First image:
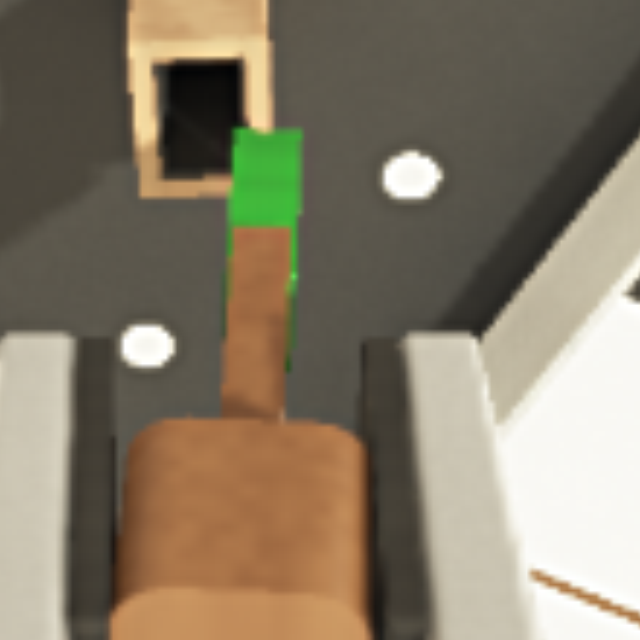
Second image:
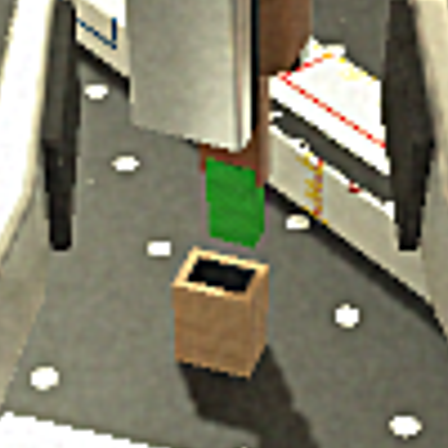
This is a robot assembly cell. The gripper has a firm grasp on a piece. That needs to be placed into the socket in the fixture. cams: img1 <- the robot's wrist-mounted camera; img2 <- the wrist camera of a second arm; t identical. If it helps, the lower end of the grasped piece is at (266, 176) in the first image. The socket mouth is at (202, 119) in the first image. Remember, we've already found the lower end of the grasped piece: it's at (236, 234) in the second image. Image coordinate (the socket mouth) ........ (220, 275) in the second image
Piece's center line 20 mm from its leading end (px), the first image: (255, 376)
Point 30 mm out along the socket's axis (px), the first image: (201, 421)
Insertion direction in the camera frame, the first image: [0.02, -0.67, 0.74]
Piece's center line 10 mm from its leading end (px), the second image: (235, 183)
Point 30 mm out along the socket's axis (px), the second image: (220, 110)
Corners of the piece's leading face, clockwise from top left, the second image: (219, 219), (265, 232), (254, 249), (208, 236)
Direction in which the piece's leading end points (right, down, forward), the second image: [0.04, 0.80, 0.60]
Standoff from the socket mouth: 5.0 mm
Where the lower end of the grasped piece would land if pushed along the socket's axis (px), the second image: (236, 260)
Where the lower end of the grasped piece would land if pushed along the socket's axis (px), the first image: (265, 130)

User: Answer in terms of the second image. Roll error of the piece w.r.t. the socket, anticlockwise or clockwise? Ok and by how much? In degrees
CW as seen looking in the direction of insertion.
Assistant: 4° clockwise

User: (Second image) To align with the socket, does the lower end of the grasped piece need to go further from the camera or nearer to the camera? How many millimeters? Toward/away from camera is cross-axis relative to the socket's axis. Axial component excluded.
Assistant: 3.4 mm nearer

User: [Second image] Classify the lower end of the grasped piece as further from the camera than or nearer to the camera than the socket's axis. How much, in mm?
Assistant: 3.4 mm further

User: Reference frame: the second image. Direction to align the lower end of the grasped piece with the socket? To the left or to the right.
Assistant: Left

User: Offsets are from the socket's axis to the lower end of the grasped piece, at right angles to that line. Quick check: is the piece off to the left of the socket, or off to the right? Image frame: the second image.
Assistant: It's off to the right.

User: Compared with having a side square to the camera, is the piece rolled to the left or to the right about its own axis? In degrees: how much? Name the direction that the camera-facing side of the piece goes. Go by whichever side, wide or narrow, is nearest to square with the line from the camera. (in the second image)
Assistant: Unclear from this view: somewhere between 28° left and 4° right. I'd look again from closer, or from another side.

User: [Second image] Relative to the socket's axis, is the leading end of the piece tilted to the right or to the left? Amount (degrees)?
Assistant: 1° right

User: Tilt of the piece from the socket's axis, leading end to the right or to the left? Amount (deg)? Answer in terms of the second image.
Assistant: 1° right

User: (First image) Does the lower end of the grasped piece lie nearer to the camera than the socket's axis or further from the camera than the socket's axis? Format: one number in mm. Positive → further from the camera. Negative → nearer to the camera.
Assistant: 0.9

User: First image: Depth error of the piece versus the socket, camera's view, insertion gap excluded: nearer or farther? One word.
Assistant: farther
